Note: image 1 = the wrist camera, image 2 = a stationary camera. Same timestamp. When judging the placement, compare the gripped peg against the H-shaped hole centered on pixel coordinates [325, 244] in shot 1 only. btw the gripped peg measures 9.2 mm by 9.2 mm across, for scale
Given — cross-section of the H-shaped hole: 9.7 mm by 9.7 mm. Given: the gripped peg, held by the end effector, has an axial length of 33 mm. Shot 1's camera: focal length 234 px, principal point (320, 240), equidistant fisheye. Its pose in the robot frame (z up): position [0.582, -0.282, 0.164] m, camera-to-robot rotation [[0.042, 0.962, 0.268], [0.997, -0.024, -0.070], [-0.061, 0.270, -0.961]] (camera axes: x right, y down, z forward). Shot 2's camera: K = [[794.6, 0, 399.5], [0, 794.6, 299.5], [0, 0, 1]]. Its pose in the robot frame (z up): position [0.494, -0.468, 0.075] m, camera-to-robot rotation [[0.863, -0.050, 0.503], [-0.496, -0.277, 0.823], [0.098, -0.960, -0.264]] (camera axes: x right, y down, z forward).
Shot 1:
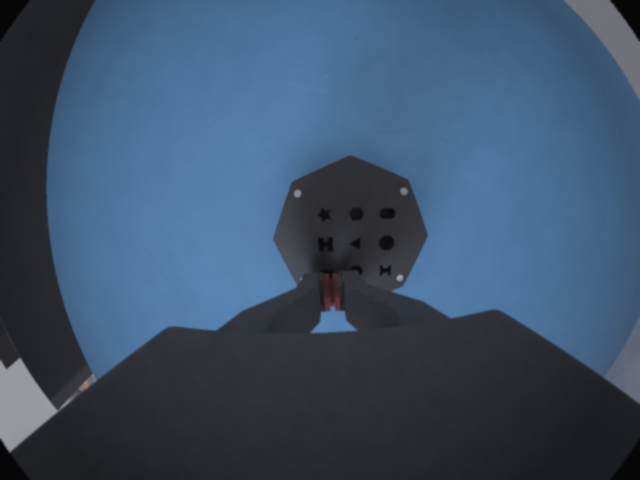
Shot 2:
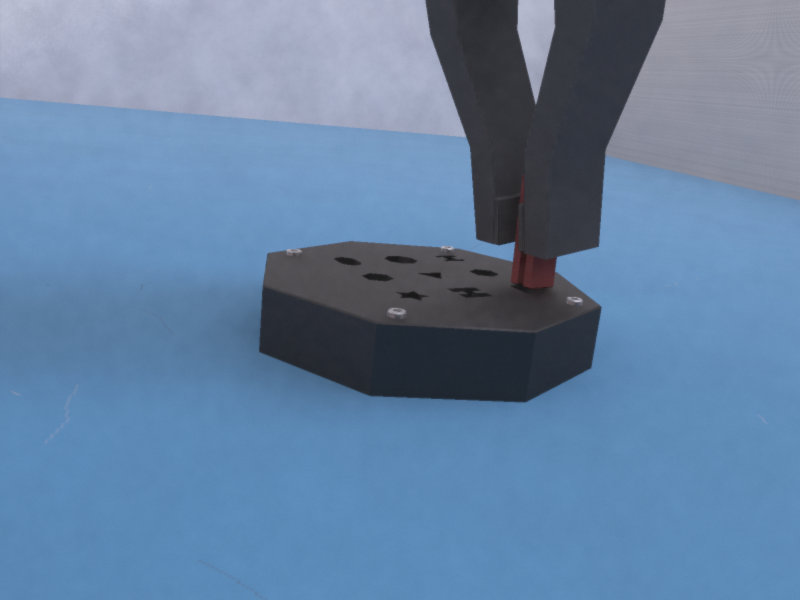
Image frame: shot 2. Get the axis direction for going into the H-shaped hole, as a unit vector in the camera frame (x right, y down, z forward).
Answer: [-0.10, 0.96, 0.26]
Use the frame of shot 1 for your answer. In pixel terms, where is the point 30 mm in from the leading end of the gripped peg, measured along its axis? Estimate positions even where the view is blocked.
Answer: (332, 302)
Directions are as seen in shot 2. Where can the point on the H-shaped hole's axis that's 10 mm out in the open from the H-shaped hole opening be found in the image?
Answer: (474, 258)
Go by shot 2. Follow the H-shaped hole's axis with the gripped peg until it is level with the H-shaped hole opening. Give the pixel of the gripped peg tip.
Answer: (531, 286)
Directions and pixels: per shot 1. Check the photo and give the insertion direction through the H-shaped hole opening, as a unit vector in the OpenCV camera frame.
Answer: [0.06, -0.27, 0.96]
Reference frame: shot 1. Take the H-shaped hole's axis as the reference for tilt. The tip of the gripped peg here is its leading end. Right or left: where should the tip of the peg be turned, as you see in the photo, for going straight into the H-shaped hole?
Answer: right
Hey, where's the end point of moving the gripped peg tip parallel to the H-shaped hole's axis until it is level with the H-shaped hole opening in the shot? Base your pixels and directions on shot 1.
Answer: (331, 279)
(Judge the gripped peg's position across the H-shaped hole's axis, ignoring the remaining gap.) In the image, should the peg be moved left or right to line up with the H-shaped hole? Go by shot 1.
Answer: Left
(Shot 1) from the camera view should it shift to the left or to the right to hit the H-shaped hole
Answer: to the left
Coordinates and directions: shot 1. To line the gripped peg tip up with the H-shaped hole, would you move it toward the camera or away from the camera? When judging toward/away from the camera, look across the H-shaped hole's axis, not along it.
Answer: toward
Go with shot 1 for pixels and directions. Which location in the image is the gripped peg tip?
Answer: (331, 279)
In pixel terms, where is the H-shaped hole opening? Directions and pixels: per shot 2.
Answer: (470, 292)
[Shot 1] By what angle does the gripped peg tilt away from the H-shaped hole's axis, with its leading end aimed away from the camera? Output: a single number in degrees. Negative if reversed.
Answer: 0
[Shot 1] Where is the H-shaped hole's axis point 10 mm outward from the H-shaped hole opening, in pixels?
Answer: (325, 249)
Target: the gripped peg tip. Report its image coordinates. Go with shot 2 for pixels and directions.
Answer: (531, 285)
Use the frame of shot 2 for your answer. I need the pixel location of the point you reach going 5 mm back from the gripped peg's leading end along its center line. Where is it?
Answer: (533, 269)
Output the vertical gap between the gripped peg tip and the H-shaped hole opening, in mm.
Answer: 0.3 mm
